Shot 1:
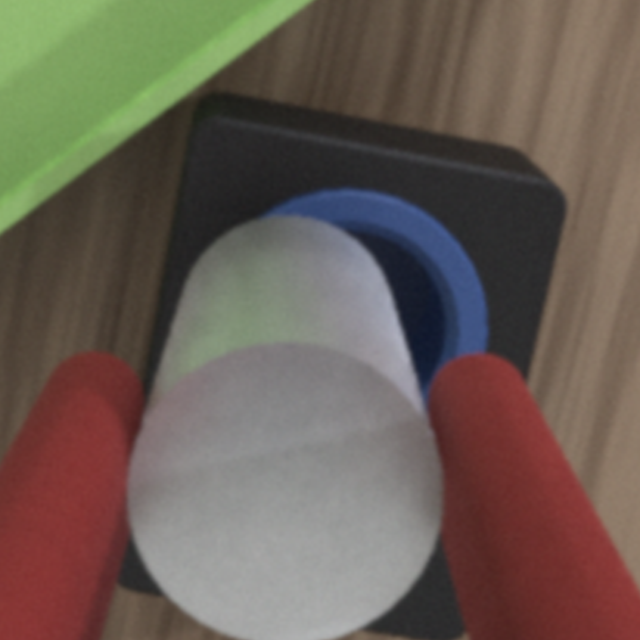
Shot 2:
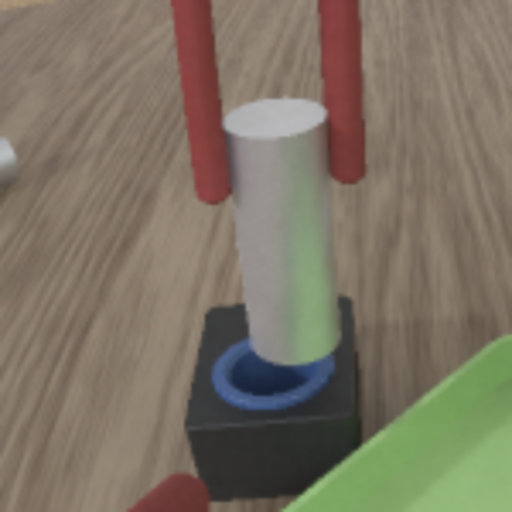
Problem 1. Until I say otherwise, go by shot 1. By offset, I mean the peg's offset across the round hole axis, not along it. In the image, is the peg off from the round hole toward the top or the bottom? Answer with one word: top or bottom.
top
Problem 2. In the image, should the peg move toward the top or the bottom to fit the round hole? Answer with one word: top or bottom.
bottom
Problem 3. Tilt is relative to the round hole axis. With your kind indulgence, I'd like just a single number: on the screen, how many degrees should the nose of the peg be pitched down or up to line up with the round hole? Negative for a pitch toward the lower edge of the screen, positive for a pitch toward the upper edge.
+2°
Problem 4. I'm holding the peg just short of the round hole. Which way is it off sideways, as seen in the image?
Left.
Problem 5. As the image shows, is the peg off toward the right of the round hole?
No
